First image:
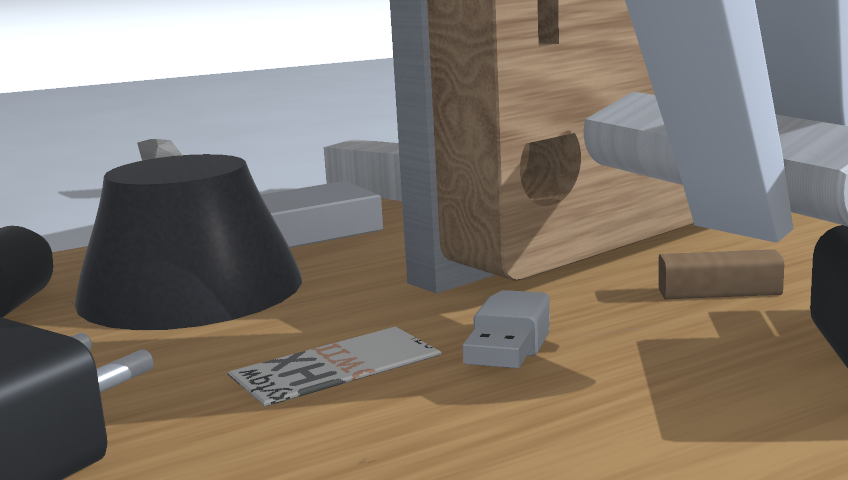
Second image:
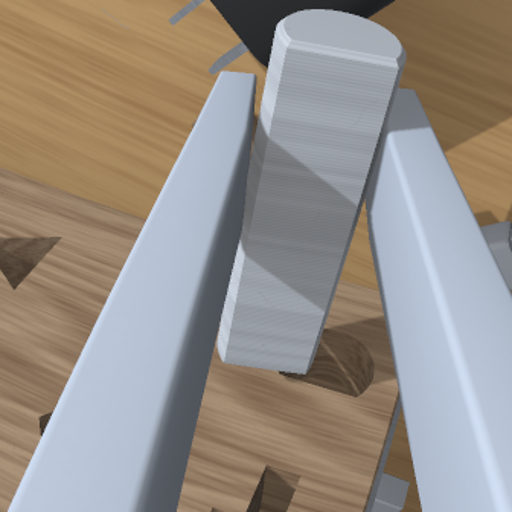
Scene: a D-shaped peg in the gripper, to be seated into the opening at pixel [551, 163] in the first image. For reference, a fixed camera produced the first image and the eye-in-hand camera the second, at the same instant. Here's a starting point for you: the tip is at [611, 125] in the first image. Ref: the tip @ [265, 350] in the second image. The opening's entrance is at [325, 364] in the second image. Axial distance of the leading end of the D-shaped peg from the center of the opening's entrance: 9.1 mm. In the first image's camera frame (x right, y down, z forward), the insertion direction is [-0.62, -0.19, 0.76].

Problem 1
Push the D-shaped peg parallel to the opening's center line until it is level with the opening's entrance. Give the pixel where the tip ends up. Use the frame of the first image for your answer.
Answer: [583, 121]
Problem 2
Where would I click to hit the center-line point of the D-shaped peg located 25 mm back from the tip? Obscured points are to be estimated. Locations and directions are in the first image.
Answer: [690, 141]
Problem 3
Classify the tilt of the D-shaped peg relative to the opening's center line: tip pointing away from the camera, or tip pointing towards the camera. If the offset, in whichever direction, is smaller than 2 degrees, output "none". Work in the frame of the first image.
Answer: away
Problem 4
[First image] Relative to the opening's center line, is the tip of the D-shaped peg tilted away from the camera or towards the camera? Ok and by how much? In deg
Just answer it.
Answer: 4 degrees away
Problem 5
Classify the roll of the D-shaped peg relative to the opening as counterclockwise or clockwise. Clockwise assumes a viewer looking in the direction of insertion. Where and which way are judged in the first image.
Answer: counterclockwise
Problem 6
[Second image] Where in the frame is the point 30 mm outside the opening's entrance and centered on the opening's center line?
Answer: [345, 264]
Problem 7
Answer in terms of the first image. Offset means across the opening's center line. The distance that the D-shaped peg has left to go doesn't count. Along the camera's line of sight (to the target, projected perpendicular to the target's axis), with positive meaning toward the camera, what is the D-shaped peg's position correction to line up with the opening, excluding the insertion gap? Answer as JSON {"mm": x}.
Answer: {"mm": 8.6}
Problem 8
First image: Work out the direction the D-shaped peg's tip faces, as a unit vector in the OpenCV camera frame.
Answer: [-0.55, -0.23, 0.80]
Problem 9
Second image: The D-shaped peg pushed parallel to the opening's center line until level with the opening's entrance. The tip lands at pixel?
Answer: [262, 377]
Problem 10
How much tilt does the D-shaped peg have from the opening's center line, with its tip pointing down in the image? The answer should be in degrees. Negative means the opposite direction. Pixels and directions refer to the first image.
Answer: -3
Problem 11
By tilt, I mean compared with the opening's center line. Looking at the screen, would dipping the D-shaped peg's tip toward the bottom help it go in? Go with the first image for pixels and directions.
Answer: Yes
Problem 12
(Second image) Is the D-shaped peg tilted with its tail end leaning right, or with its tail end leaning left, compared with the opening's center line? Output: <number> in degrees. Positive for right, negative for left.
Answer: 5
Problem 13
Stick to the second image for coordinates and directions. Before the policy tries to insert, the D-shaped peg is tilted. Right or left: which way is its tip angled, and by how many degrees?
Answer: Left, 5 degrees
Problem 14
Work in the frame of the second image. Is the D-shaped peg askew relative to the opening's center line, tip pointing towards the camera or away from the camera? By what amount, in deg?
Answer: 1 degree towards
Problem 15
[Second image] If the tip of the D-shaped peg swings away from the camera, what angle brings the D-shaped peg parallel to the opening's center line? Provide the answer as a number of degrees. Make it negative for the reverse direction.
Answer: 1
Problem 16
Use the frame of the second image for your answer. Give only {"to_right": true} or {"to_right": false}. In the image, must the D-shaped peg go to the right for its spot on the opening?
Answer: {"to_right": true}
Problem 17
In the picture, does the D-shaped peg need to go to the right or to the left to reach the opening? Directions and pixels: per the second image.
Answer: It needs to go to the right.
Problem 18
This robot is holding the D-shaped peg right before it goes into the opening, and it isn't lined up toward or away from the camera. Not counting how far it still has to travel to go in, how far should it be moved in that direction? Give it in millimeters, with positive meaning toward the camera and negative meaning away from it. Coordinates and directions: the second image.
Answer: -6.2 mm
